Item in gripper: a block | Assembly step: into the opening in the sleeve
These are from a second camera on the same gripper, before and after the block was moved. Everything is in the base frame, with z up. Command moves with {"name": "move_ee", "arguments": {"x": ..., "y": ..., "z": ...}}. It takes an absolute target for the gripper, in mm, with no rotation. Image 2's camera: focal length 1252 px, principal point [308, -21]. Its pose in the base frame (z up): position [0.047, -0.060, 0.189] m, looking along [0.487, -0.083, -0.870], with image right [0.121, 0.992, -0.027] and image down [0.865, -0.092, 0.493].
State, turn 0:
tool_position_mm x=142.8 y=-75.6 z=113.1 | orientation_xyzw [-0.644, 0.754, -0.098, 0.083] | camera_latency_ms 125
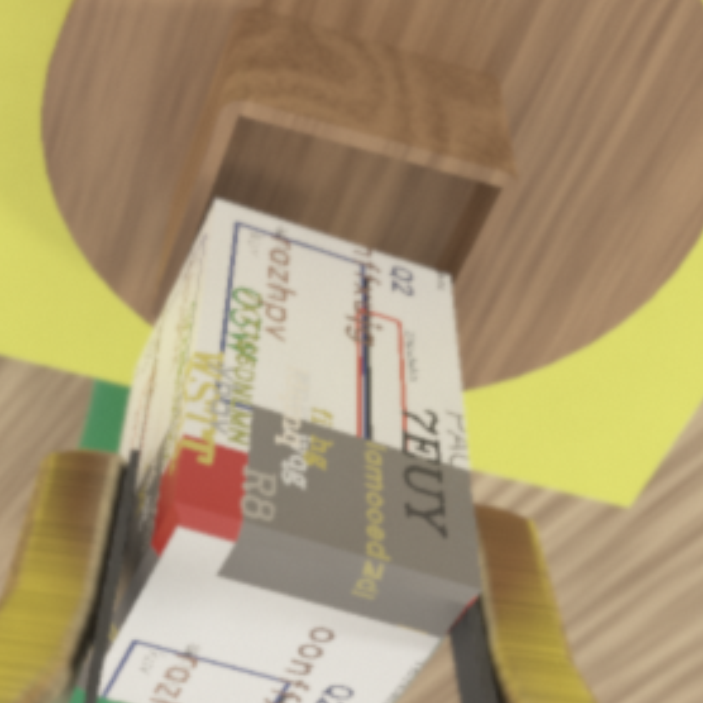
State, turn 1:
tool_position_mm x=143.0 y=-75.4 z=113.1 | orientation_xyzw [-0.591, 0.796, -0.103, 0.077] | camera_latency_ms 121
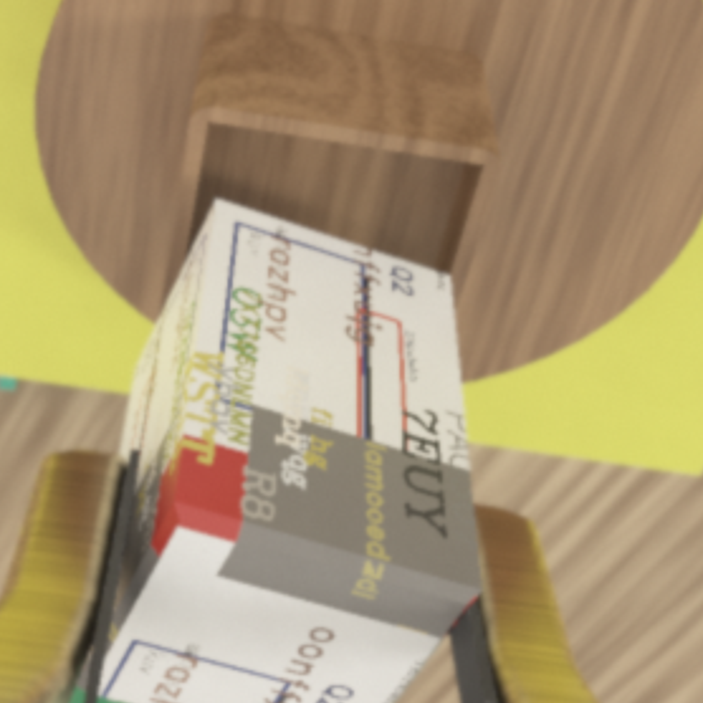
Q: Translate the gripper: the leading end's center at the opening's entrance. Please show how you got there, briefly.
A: Now at x=143.0 y=-75.4 z=113.1
Move by x=-5.3 y=4.2 z=-4.5
x: 143.0 - 5.3 = 137.7
y: -75.4 + 4.2 = -71.2
z: 113.1 - 4.5 = 108.6
So: {"name": "move_ee", "arguments": {"x": 137.7, "y": -71.2, "z": 108.6}}
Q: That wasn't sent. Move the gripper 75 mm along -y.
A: {"name": "move_ee", "arguments": {"x": 143.0, "y": -150.4, "z": 113.1}}
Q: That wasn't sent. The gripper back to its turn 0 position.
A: {"name": "move_ee", "arguments": {"x": 142.8, "y": -75.6, "z": 113.1}}
